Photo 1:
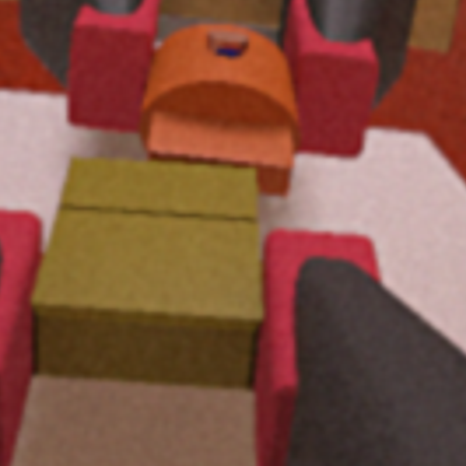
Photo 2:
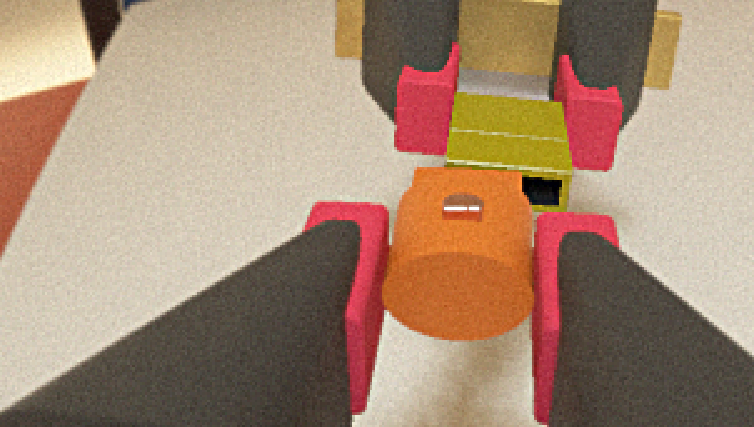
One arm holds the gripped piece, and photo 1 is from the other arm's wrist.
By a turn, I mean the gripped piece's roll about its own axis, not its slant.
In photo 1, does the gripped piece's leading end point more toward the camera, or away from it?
toward
